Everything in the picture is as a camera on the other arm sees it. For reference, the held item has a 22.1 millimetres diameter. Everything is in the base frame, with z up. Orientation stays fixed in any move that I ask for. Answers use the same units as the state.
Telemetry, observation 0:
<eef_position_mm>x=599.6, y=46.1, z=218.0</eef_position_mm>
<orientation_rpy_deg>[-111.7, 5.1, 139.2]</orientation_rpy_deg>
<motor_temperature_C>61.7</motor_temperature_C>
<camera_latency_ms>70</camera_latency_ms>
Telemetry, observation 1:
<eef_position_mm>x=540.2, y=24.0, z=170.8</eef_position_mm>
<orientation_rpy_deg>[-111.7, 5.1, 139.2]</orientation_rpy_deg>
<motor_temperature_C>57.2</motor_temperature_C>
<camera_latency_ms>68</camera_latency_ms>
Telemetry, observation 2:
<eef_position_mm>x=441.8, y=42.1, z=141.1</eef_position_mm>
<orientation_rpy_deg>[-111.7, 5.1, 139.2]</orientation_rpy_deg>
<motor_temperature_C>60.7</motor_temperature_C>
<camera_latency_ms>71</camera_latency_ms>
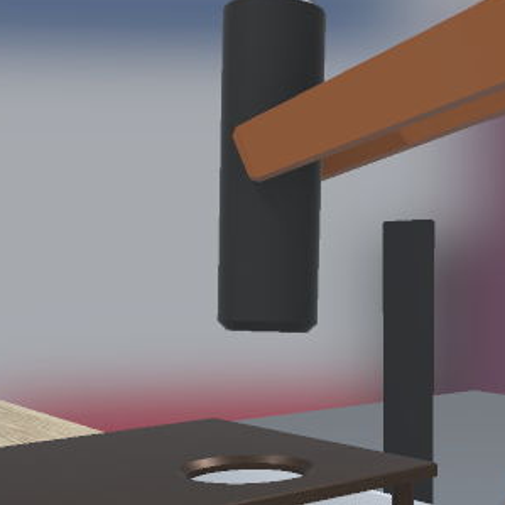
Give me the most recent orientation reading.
[-111.7, 5.1, 139.2]
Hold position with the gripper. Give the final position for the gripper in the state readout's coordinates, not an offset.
x=441.8, y=42.1, z=141.1
